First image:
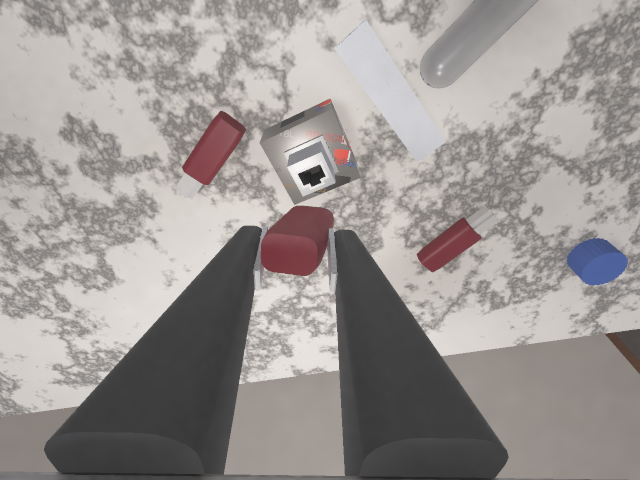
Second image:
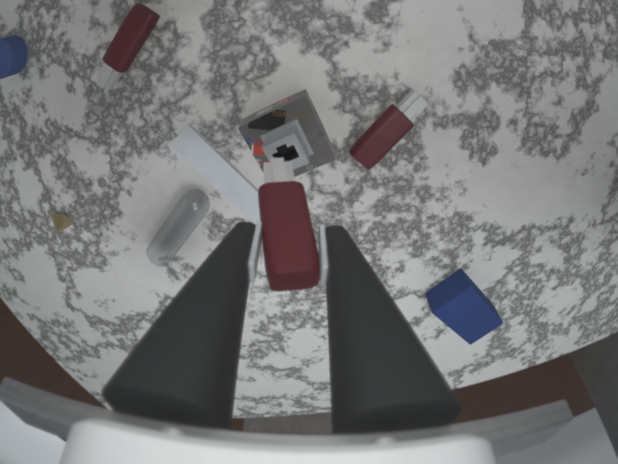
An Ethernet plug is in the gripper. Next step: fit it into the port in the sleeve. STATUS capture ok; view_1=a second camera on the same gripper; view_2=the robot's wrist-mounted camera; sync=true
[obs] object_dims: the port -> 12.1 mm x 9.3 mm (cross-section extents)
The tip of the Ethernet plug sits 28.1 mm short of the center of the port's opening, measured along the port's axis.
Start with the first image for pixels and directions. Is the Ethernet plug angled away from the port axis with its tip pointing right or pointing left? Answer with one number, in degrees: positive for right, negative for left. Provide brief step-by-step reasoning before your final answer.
Tip at (316, 214)
50 mm back along its center line: (292, 249)
If it were straight, that would be at (317, 295)
The difference has a component of 24.9 px left
At about 3.28 px/mm, that's 24.9 / 3.28 = 7.6 mm
Its tail end leans asin(7.6 / 50) = 9° that way, so its tip points right
So: 9
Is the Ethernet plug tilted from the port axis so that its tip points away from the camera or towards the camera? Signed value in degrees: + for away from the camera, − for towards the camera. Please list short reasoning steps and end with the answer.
Tip at (316, 214)
50 mm back along its center line: (292, 249)
If it were straight, that would be at (317, 295)
The difference has a component of 39.1 px towards the camera
At about 2.52 px/mm, that's 39.1 / 2.52 = 15.5 mm
Its tail end leans asin(15.5 / 50) = 18° that way, so its tip points away from the camera
So: 18
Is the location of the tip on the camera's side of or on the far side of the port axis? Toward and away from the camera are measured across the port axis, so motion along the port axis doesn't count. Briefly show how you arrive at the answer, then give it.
The first image: tip at (316, 214), port at (311, 175)
The second image: tip at (277, 167), port at (285, 155)
Let g be the gap along the axis, d the offset away from the first image's camera, and s the offset to the right in the first image
s ≈ 2.1 mm
In the first image it looks 16.6 mm out along the axis: 0.41 g + 0.91 d - 0.01 s = 16.6
In the second image it looks 5.5 mm out along the axis: 0.37 g - 0.92 d + 0.15 s = 5.5
Solving: g = 28.0 mm, d = 5.6 mm
So: far side
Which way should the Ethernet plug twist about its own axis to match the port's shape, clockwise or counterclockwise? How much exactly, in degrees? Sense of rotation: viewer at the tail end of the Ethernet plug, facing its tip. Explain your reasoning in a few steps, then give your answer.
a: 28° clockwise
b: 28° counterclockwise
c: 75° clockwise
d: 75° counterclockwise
Across its tip, its midline runs from (303, 212) to (329, 215)
Matched to the port, that would run from (304, 218) to (328, 209)
So it's rolled about 28° clockwise
So: b
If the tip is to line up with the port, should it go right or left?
left
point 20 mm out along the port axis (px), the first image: (311, 194)
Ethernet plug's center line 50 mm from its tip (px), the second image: (292, 269)
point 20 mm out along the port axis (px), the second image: (283, 171)
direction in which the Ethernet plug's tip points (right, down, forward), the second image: [-0.16, -0.78, 0.60]
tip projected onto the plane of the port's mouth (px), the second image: (281, 145)
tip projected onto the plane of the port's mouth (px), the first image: (316, 185)
